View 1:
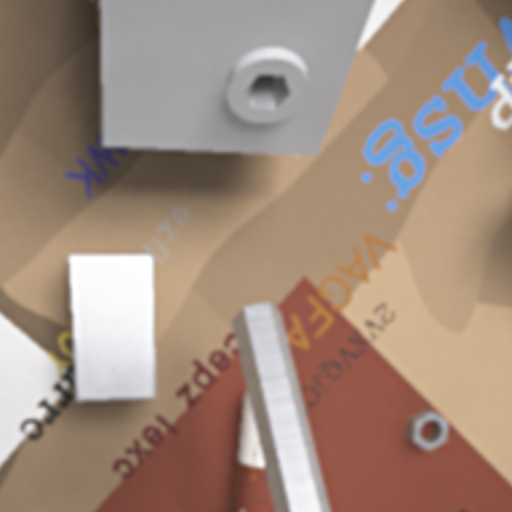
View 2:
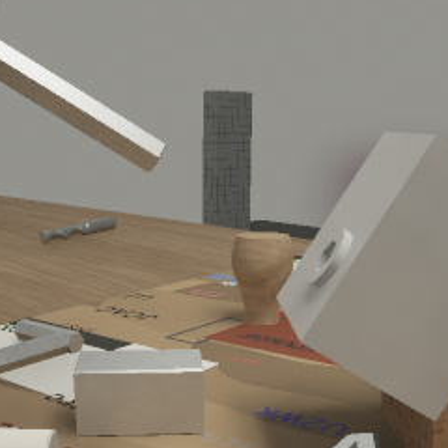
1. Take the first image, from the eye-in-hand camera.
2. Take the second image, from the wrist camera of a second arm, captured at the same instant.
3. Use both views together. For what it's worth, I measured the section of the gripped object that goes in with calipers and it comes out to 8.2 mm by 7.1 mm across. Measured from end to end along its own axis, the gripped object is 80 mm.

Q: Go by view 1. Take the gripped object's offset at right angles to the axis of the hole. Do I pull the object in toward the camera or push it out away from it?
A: Pull it in toward the camera, 0.9 mm.
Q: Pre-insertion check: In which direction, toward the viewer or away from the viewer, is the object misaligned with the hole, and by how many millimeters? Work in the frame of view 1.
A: Away from the viewer, 0.9 mm
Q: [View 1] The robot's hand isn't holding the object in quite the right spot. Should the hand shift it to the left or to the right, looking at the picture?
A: It should shift it to the right.
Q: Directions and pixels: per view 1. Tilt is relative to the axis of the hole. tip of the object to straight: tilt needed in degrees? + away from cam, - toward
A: +2°
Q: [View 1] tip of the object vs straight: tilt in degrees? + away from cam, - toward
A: -2°
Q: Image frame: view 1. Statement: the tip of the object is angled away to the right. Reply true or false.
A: false
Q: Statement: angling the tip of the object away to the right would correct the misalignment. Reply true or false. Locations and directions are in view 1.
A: true
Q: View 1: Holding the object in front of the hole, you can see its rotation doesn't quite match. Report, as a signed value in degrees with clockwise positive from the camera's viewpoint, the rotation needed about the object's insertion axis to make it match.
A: +10 degrees
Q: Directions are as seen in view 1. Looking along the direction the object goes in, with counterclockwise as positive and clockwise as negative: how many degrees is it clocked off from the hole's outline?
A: 10°
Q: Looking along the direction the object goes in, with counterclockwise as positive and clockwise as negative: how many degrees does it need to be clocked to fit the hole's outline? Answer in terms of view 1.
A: -10°
